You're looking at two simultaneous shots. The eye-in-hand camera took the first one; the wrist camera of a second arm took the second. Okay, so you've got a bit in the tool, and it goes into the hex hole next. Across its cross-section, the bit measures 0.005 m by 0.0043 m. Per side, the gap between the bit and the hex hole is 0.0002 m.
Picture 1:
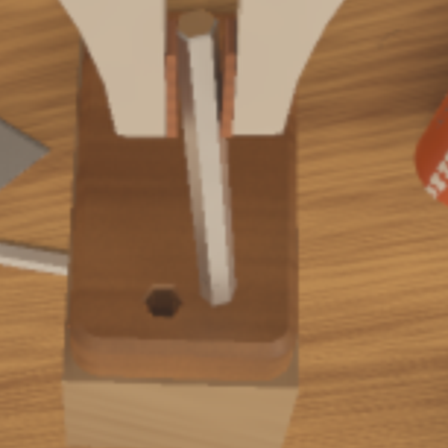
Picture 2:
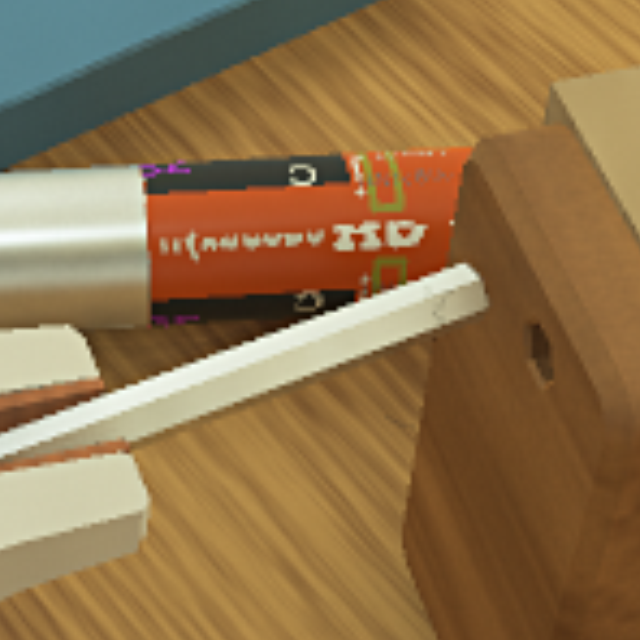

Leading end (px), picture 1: (218, 292)
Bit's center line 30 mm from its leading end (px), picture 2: (142, 414)
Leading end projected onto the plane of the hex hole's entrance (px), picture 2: (501, 285)
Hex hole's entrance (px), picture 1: (163, 300)
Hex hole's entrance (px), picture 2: (537, 353)
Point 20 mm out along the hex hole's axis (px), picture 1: (169, 214)
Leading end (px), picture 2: (477, 289)

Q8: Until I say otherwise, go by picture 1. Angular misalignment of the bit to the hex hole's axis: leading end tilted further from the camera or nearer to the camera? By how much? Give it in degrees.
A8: Nearer, 4°

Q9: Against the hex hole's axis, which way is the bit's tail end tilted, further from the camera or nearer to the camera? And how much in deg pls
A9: Further, 4°
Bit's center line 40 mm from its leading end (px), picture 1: (199, 72)

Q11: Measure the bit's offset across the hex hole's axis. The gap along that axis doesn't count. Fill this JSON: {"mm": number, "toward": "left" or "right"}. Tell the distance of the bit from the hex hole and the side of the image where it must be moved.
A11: {"mm": 7.8, "toward": "left"}

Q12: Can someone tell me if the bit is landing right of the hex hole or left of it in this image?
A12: It's landing right of it.

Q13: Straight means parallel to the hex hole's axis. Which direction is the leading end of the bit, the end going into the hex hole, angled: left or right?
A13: right

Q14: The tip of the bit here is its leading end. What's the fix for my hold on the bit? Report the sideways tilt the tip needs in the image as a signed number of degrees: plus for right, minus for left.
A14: -8°
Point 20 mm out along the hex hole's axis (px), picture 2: (299, 401)
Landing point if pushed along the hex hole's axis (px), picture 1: (217, 301)
